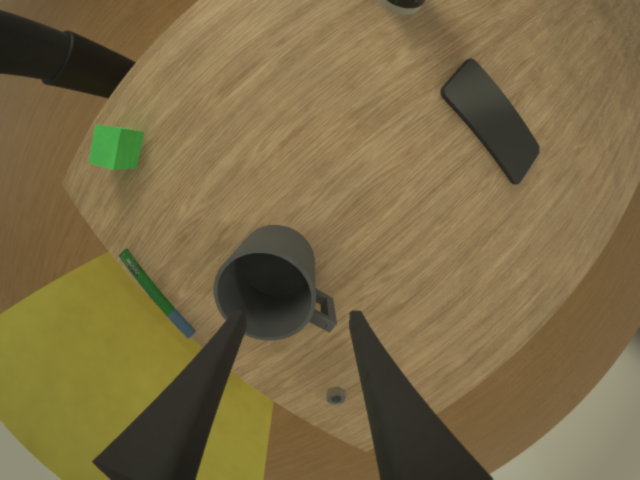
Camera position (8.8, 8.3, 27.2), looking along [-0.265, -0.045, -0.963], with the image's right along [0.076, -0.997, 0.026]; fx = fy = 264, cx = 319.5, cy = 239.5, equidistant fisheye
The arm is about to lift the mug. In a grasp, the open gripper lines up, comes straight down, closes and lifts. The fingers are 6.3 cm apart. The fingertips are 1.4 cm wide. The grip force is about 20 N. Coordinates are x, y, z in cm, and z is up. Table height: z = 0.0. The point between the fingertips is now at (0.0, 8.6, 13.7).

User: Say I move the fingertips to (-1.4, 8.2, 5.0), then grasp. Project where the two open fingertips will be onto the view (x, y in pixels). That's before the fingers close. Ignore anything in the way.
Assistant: (272, 281) and (340, 281)

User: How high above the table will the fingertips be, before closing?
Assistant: 5.0 cm

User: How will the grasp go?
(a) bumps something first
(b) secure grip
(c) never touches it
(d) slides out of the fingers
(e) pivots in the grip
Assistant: b

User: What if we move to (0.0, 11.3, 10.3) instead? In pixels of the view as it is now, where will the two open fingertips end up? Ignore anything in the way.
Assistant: (221, 290) and (306, 291)

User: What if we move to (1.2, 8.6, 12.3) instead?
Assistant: (249, 292) and (348, 292)

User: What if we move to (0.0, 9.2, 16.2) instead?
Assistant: (226, 341) and (344, 344)

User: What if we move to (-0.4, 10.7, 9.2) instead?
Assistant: (232, 289) and (313, 290)
